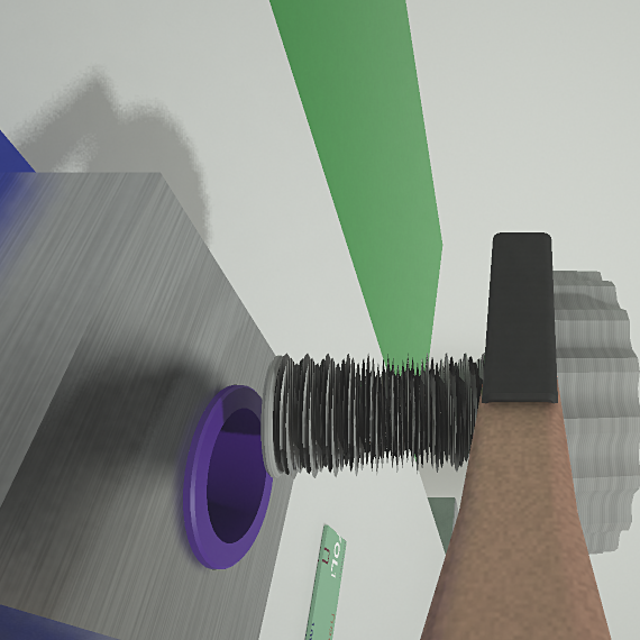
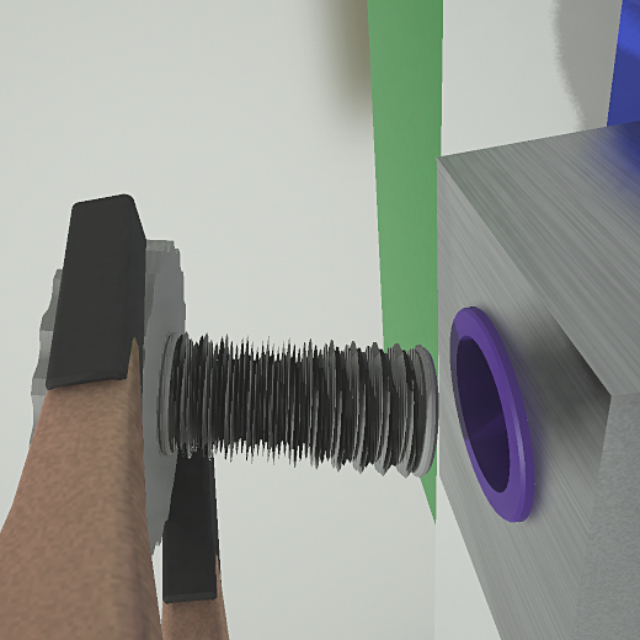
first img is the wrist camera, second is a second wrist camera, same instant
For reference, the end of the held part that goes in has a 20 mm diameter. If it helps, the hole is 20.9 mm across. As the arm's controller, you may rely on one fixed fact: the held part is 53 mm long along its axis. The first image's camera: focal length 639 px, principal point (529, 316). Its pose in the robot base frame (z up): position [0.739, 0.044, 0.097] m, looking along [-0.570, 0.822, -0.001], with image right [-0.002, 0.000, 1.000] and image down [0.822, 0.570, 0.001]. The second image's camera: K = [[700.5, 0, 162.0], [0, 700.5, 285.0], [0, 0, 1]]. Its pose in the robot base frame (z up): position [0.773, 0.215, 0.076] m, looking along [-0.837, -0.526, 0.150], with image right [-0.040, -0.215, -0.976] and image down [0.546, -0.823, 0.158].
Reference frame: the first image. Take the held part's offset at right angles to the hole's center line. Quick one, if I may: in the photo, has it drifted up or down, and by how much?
Up, 9.1 mm

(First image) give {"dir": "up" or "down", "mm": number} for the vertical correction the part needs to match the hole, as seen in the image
{"dir": "down", "mm": 9.1}
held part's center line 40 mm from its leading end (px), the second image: (159, 392)
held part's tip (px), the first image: (273, 416)
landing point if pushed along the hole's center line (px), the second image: (462, 406)
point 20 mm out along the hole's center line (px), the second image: (330, 431)
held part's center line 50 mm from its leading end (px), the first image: (576, 408)

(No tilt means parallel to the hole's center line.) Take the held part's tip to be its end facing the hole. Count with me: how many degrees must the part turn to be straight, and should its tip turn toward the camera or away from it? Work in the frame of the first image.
12 degrees, away from the camera.
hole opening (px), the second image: (480, 412)
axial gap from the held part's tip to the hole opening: 5.5 mm

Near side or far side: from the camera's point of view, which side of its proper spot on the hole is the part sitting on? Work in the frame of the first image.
Near side

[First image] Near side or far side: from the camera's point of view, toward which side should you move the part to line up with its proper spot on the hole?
Far side
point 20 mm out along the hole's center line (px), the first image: (365, 474)
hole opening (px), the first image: (239, 474)
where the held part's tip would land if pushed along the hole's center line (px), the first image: (238, 415)
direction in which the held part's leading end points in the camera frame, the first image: [-0.98, -0.01, -0.20]

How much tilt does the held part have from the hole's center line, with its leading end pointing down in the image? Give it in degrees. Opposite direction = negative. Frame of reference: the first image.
+2
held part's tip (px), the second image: (424, 411)

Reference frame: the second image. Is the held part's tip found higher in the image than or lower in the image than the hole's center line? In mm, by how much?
higher, 1.1 mm

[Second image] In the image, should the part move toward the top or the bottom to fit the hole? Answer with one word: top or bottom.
bottom

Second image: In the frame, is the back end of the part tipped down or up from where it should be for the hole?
up

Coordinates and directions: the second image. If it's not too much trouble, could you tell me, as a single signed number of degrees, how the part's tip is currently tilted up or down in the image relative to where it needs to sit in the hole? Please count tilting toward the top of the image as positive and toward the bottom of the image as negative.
-11°
